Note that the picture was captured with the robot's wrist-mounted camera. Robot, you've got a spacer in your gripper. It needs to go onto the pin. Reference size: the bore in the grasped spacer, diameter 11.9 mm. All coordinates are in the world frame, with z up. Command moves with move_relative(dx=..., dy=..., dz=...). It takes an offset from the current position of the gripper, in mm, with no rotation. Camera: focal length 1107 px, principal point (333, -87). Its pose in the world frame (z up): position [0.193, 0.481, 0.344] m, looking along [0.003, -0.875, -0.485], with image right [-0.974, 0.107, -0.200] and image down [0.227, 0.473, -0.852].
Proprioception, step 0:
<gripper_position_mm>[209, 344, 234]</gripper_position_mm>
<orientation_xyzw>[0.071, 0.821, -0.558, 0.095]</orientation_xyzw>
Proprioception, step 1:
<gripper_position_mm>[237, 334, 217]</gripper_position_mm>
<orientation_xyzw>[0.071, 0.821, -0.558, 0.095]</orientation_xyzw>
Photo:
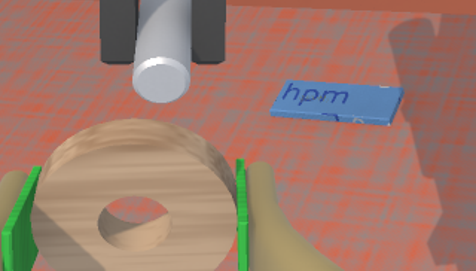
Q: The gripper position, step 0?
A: [209, 344, 234]
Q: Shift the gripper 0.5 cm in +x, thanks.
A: move_relative(dx=5, dy=0, dz=0)
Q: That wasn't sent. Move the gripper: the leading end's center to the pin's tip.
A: move_relative(dx=-3, dy=-29, dz=0)
